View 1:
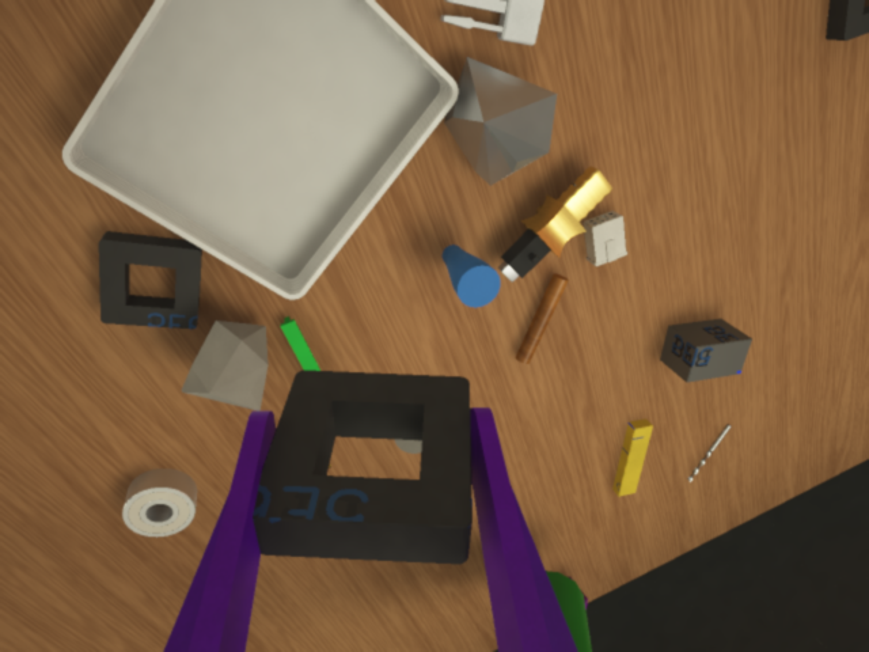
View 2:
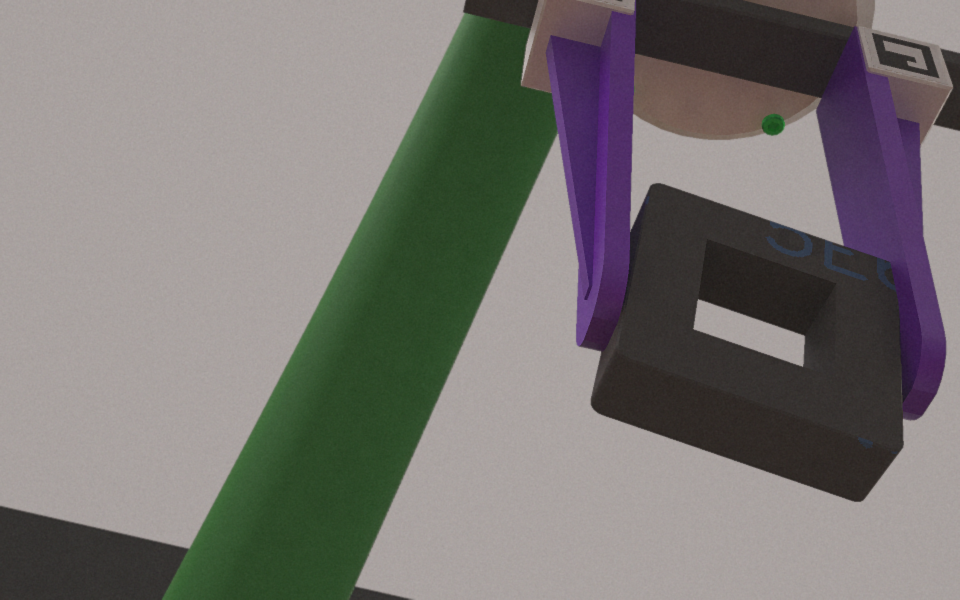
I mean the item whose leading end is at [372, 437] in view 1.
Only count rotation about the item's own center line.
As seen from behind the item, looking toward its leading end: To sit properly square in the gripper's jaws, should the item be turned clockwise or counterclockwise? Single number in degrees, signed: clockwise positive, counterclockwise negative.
+7
